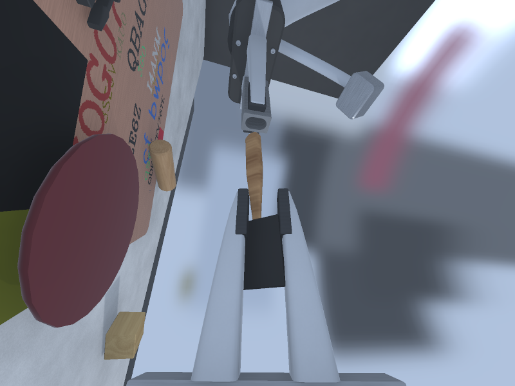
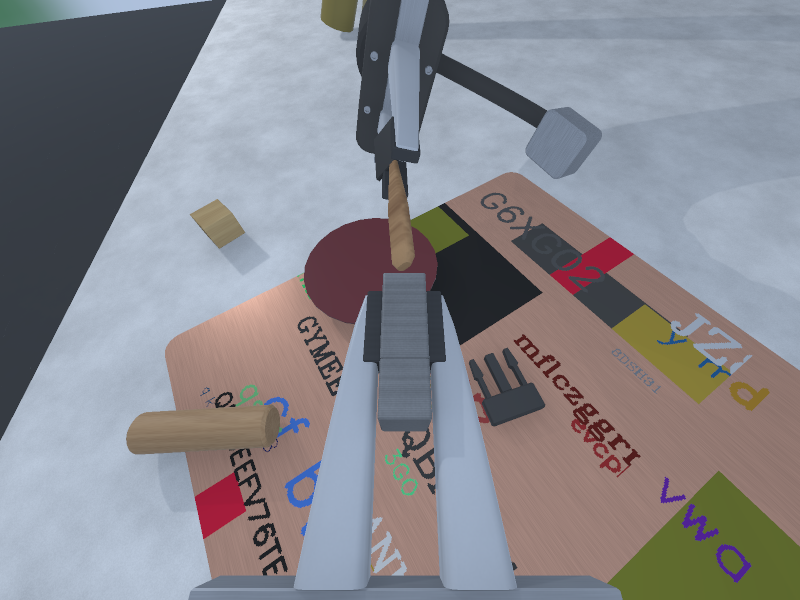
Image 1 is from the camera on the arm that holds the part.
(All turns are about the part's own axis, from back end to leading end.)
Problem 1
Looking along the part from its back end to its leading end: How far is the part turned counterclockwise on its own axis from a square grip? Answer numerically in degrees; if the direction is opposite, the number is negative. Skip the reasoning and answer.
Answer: 27
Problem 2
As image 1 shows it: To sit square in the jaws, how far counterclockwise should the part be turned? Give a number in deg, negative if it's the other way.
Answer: -27
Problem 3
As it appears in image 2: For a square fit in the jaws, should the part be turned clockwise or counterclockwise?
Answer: Counterclockwise
